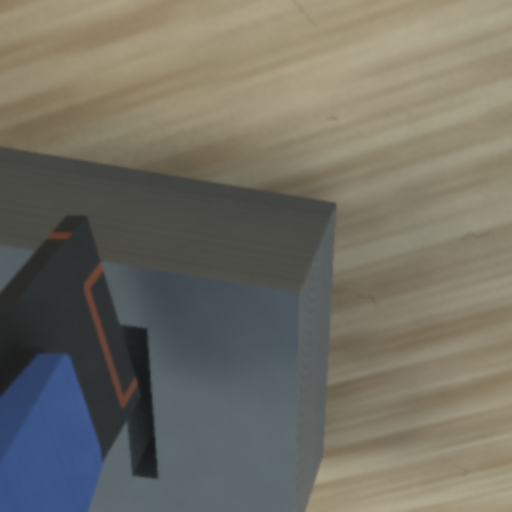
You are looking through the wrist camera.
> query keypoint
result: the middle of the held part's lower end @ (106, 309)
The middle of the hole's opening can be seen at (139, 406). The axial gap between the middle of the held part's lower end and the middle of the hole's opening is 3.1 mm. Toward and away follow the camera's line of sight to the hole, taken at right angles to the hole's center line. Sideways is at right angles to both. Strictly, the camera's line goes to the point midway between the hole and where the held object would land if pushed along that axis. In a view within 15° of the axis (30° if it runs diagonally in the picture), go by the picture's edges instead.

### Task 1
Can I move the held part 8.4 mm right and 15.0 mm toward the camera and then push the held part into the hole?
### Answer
No. That move goes the wrong way. Swing the held part's back end 3° away from the camera, pivoting on its leading end. Roll it 11° clockwise, as seen from its back end. Move the held part 8.4 mm right and 15.0 mm away from the camera. Then push it straight in.
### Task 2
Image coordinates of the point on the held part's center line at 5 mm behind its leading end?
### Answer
(88, 335)
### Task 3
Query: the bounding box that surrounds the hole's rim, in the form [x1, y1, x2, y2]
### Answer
[117, 323, 158, 479]
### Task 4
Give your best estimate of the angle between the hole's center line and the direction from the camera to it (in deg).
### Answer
47
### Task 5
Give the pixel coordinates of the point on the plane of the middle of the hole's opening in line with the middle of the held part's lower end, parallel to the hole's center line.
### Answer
(117, 292)
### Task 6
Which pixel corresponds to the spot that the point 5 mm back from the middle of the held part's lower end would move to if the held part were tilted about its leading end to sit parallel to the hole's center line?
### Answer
(88, 337)
